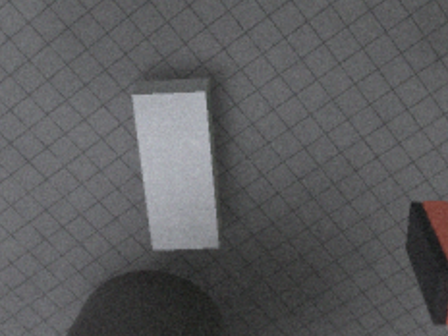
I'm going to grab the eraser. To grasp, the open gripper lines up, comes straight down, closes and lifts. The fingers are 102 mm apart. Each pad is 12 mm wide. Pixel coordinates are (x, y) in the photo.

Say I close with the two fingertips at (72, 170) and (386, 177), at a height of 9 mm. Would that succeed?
Yes
